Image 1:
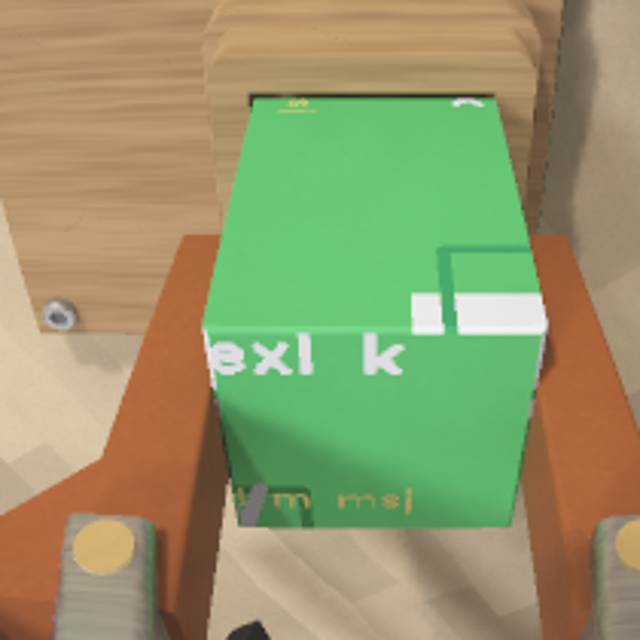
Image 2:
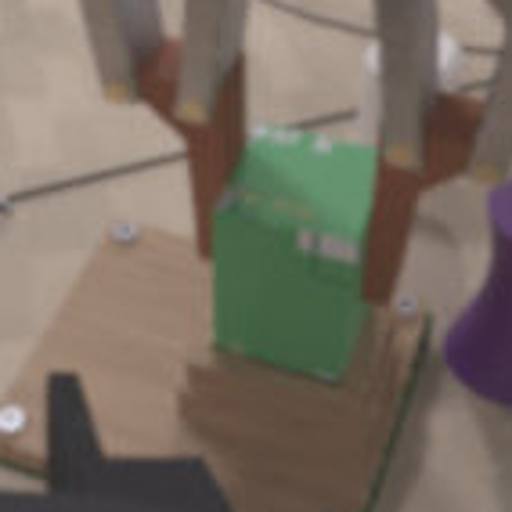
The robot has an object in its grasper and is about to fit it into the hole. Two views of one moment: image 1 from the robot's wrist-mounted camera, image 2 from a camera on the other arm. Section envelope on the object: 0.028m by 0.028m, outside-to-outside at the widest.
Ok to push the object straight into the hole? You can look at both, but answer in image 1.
Yes. It's lined up and straight, so guide it straight in.
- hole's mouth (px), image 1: [372, 195]
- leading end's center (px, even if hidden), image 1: [374, 196]
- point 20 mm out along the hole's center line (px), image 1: [373, 299]
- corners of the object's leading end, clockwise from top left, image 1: [258, 100], [490, 100], [476, 280], [273, 280]
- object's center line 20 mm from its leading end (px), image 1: [374, 301]
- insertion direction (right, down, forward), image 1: [-0.01, -0.61, 0.80]
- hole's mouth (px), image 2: [295, 318]
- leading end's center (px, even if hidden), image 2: [296, 318]
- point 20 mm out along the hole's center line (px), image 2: [300, 253]
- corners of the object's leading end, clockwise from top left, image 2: [257, 260], [372, 290], [338, 381], [216, 347]
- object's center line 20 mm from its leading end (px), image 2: [301, 252]
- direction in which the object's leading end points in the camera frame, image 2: [0.15, 0.71, 0.69]
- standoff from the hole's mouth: 0.2 mm
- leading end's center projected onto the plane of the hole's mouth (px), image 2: [296, 319]
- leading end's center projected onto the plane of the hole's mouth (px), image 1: [374, 195]
